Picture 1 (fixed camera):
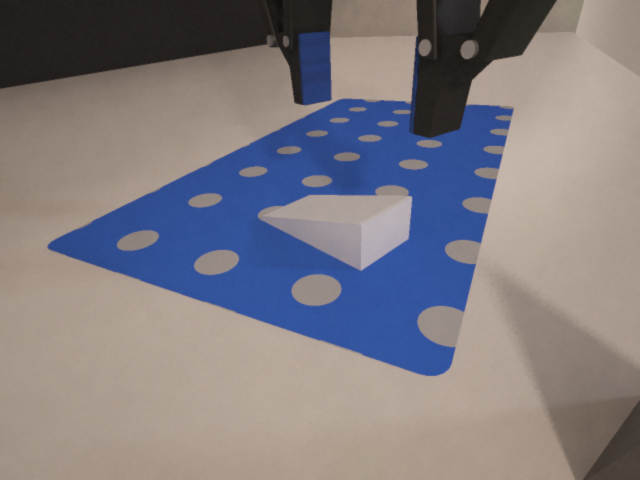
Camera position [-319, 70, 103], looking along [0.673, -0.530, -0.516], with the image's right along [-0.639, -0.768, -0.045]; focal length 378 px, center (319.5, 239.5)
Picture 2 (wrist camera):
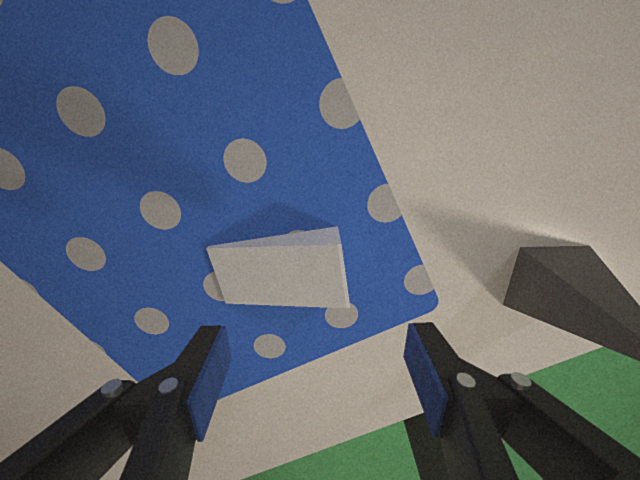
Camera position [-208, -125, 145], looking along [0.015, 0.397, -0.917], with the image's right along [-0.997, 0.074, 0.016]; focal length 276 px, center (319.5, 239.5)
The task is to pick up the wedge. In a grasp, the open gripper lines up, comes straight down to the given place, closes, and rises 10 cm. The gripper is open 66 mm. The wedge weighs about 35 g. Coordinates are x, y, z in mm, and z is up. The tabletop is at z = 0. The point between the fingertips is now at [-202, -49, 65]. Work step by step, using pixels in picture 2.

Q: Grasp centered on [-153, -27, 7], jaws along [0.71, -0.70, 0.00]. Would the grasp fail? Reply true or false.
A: Open fingertips: [189, 272] and [281, 331]
Their height above the table: 7 mm
Way in: clear.
The fingers overlap it by 1 mm from their tips.
They meet a corner or a slope.
That's too steep for friction to hold.
Answer: true
